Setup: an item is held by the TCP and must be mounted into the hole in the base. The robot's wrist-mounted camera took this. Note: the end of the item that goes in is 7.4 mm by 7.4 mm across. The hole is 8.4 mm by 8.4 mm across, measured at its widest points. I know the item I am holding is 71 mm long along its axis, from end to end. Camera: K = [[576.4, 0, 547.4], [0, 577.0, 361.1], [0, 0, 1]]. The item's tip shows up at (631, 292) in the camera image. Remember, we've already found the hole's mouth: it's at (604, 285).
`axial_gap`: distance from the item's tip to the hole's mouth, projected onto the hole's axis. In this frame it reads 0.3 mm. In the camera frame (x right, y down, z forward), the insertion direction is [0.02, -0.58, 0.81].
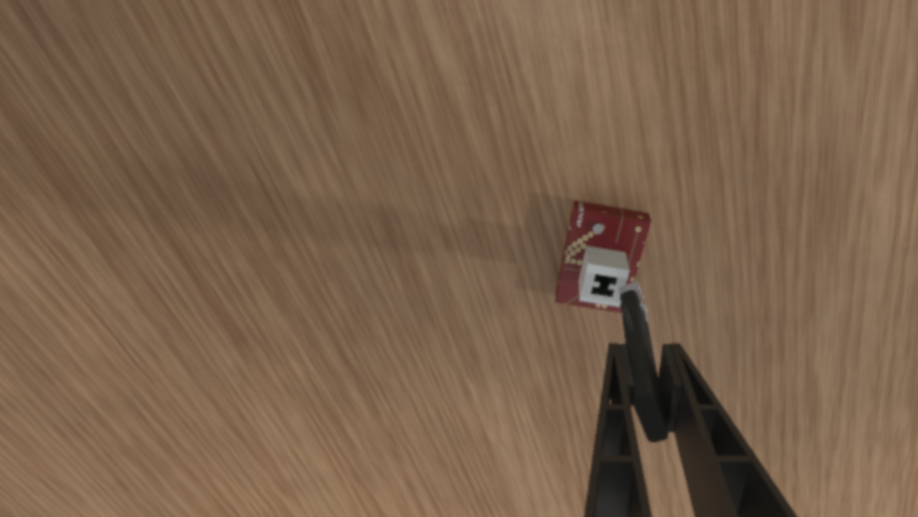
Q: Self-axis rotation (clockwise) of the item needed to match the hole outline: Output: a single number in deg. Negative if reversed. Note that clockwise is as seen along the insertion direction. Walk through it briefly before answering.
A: Across its tip, its midline runs from (621, 295) to (641, 288)
Matched to the hole, that would run from (621, 290) to (641, 293)
So it's rolled about 32° anticlockwise
Answer: 32
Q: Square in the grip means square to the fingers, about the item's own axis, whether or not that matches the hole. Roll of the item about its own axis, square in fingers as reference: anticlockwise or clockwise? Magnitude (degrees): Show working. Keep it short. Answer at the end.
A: Across its tip, its midline runs from (621, 295) to (641, 288)
Square in the fingers, that would run from (621, 291) to (641, 292)
So it's rolled about 22° anticlockwise
Answer: 22° anticlockwise
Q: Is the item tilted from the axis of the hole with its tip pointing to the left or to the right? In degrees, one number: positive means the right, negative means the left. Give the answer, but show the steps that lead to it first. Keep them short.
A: Tip at (631, 292)
50 mm back along its center line: (643, 372)
If it were straight, that would be at (648, 374)
The difference has a component of 4.5 px to the left
At about 3.44 px/mm, that's 4.5 / 3.44 = 1.3 mm
Its back end leans asin(1.3 / 50) = 1° that way, so its tip points to the right
Answer: 1
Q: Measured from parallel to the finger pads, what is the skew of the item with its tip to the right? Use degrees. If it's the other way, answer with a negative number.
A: 3
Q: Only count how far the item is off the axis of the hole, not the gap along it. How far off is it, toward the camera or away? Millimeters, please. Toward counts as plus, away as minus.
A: -4.5 mm
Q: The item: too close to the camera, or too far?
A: Too far
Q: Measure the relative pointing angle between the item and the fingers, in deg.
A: 3
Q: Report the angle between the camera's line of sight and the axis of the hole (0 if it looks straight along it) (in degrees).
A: 28
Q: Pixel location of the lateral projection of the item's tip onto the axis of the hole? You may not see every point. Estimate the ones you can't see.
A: (604, 286)
